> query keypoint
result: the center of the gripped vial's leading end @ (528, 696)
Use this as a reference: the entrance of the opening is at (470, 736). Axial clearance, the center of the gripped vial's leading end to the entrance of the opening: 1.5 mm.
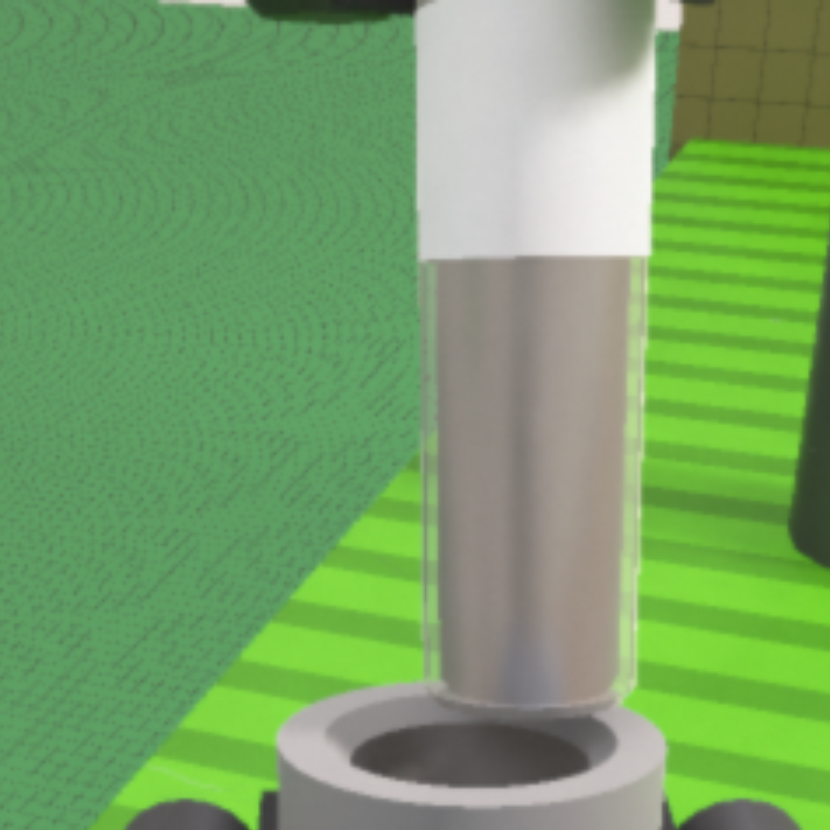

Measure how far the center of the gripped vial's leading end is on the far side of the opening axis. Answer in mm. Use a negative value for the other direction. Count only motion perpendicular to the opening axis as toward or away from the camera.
5.1
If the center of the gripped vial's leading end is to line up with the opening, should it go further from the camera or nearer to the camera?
nearer
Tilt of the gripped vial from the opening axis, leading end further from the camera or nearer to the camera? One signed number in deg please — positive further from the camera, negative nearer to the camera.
-4
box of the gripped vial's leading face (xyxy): [434, 675, 623, 719]
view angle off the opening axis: 71°
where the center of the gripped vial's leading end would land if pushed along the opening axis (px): (527, 716)
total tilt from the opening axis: 4°
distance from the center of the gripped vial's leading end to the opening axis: 6.5 mm
